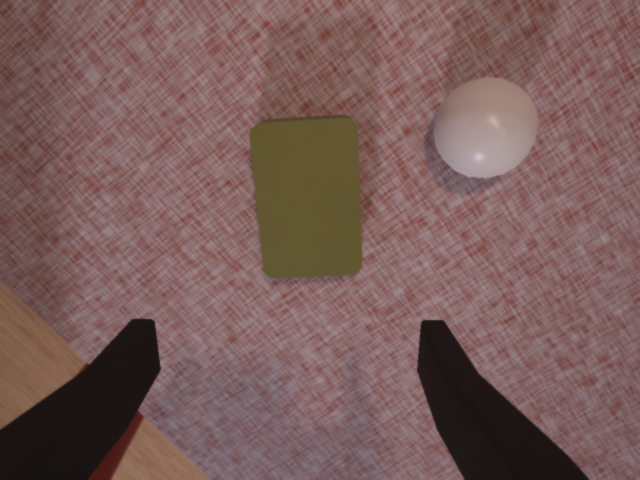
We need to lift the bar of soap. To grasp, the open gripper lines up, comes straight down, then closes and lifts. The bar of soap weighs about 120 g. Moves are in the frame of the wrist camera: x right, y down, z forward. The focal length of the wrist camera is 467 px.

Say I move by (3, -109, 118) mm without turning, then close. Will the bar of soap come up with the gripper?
No.

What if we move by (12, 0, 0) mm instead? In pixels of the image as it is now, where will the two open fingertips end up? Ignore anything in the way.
(195, 346) and (456, 347)

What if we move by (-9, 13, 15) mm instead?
(147, 375) and (383, 376)
